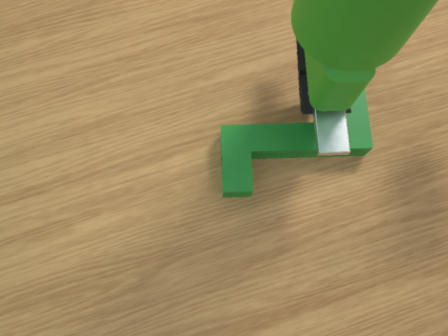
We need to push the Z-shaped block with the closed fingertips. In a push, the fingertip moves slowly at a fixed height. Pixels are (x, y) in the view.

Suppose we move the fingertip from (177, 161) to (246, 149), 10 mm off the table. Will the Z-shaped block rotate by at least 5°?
No
